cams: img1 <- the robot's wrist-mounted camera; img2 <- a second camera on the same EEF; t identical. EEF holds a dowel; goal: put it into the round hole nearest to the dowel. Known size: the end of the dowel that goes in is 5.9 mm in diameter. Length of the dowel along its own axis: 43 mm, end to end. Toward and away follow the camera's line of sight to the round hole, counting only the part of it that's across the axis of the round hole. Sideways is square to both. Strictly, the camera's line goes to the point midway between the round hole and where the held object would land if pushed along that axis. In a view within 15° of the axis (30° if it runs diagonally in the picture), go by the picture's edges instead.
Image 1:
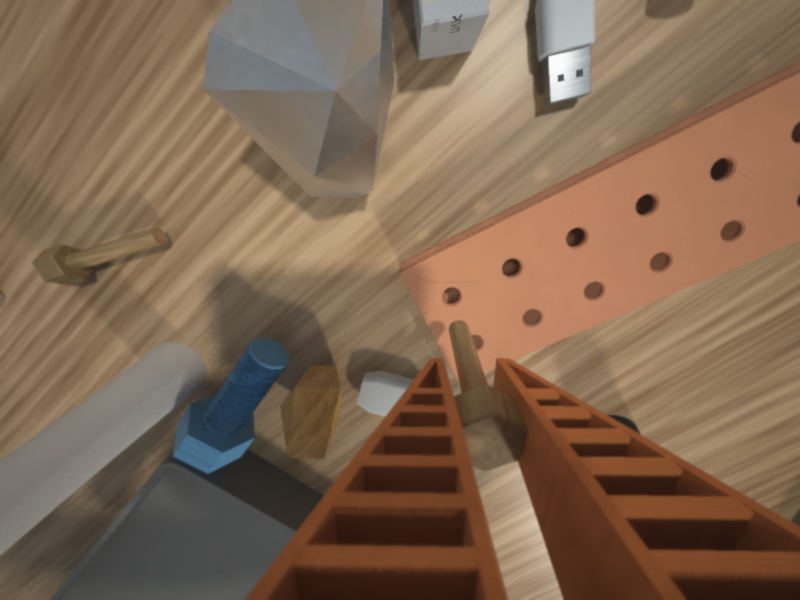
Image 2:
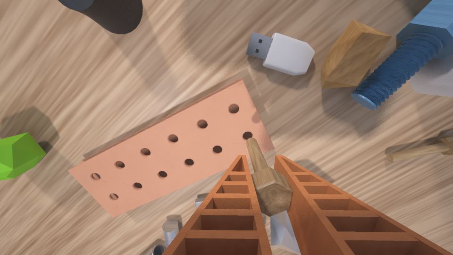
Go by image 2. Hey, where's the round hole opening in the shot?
(247, 136)
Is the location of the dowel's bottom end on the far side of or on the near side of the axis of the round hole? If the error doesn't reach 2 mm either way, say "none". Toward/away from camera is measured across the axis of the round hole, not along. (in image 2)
Near side
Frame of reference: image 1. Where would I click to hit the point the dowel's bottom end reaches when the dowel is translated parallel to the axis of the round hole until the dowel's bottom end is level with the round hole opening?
(451, 308)
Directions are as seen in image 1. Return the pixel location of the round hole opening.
(451, 296)
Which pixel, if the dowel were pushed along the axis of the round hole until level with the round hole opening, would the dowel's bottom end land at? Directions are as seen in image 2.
(247, 130)
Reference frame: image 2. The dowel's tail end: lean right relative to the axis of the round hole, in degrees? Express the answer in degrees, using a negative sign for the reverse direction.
2
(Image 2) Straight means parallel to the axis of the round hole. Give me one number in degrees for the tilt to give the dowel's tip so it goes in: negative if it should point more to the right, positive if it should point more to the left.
-2°
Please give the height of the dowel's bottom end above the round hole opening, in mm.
17.4 mm
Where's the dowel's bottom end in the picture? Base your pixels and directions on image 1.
(458, 329)
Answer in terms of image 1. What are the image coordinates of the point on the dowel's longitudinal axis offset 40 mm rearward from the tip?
(486, 431)
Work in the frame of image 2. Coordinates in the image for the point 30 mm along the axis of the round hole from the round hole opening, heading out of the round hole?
(254, 162)
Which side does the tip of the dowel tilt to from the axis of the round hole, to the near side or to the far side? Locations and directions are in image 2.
Far side
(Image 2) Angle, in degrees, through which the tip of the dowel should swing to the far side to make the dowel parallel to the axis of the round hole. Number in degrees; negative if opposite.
-2
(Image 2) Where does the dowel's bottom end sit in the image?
(251, 142)
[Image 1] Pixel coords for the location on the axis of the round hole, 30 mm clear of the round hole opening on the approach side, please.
(465, 335)
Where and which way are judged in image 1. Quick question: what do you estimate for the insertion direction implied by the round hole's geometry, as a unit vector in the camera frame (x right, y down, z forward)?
[0.02, -0.35, 0.94]
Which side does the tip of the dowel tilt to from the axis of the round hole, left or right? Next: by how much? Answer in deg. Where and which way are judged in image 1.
Right, 2 deg
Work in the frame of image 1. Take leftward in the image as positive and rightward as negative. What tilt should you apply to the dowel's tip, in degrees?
2°
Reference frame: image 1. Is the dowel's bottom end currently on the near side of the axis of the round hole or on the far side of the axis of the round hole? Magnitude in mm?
Far side, 4.0 mm
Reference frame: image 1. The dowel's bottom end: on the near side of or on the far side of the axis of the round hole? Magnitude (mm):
Far side, 4.0 mm
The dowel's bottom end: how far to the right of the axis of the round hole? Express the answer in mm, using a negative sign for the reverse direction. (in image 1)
-1.3
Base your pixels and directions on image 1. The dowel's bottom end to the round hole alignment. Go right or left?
Right
